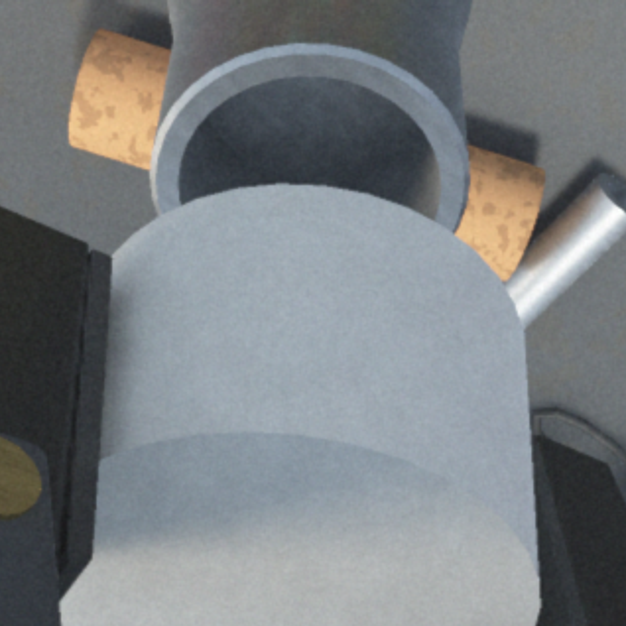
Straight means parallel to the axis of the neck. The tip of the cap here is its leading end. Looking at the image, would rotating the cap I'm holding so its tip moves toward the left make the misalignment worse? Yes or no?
No
